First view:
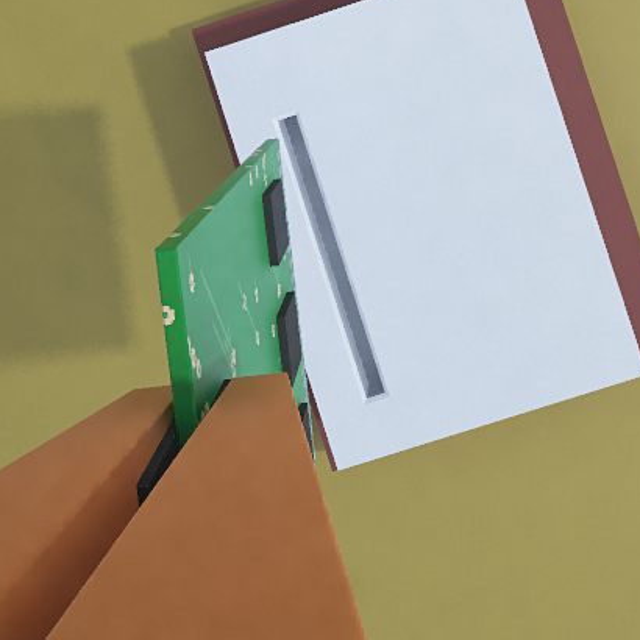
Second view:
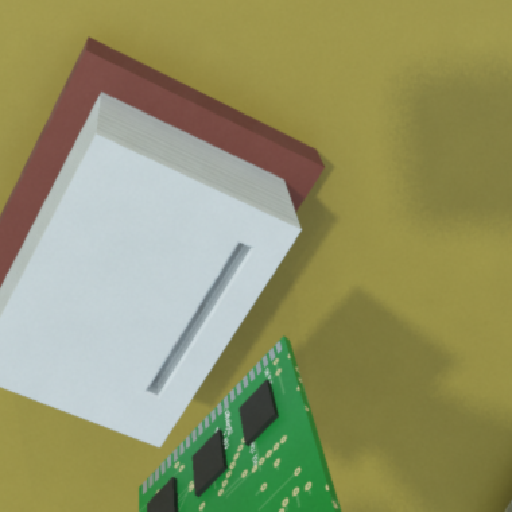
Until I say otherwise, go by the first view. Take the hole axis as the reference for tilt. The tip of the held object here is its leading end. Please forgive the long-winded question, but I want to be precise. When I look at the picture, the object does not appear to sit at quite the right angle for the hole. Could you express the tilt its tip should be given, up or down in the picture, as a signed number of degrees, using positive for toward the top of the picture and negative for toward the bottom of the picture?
-4°

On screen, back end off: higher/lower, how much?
Lower, 4°

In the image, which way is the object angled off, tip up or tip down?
Tip up

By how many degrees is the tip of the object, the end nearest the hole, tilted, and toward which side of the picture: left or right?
5° to the left

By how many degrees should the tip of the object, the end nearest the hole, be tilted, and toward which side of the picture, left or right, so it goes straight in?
5° to the right

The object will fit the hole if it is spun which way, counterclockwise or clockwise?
counterclockwise

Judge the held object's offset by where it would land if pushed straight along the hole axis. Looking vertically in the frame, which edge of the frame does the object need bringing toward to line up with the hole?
The top edge

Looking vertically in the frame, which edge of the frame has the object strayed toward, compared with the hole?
The bottom edge
